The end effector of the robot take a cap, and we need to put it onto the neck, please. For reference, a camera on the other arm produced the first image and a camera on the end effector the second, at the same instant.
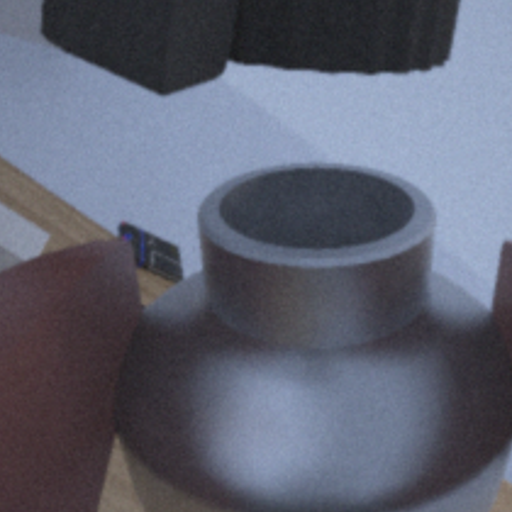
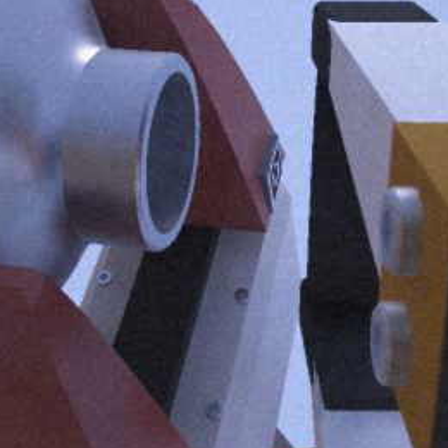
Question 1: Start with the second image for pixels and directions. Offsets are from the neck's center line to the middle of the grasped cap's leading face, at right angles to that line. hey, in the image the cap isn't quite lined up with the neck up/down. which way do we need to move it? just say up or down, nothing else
up
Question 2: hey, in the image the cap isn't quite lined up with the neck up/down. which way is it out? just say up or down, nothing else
down
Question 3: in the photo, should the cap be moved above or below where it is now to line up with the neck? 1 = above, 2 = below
1
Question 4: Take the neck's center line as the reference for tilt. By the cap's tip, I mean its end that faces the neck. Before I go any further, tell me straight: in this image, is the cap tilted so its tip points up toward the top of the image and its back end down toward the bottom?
No
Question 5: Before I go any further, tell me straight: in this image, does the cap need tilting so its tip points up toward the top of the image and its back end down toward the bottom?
Yes
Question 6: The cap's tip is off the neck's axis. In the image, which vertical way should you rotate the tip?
Up
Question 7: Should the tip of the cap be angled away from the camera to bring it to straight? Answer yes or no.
yes
